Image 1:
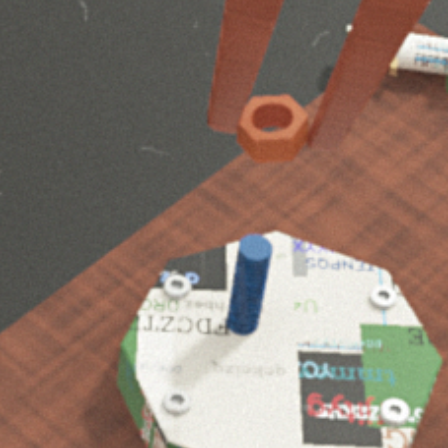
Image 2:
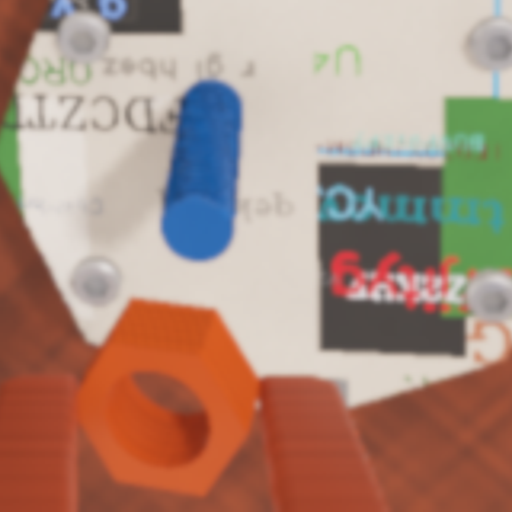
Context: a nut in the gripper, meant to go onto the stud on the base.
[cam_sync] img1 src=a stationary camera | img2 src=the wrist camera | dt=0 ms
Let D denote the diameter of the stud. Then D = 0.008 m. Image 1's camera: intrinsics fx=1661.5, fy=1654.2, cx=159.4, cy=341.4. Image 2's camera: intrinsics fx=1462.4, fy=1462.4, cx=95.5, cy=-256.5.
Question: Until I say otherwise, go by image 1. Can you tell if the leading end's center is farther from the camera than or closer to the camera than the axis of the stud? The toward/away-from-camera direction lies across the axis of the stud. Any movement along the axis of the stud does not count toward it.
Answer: farther

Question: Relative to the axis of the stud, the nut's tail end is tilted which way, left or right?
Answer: left

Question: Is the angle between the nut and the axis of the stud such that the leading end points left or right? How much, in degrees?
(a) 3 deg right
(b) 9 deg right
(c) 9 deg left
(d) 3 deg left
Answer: b

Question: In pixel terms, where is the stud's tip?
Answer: (255, 246)

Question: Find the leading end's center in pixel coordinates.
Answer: (273, 141)

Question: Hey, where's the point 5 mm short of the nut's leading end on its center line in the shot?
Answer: (272, 123)

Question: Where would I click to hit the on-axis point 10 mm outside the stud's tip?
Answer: (261, 216)

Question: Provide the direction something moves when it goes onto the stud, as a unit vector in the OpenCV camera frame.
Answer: [-0.07, 0.62, 0.79]

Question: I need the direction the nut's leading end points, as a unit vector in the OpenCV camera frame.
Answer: [0.08, 0.63, 0.77]

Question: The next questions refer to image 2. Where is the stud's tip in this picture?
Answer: (196, 231)

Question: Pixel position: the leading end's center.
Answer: (176, 367)

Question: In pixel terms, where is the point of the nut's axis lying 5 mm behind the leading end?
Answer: (162, 405)

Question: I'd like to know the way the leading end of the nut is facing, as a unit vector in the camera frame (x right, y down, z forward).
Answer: [0.29, -0.22, 0.93]

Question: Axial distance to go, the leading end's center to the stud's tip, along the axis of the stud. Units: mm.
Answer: 28.0 mm

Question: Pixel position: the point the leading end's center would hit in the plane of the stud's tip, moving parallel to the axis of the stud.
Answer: (199, 191)

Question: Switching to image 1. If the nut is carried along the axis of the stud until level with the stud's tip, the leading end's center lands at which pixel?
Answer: (257, 231)

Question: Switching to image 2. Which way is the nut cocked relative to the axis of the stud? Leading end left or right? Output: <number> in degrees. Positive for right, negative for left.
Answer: 9

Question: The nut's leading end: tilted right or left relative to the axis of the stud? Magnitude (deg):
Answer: 9 deg right
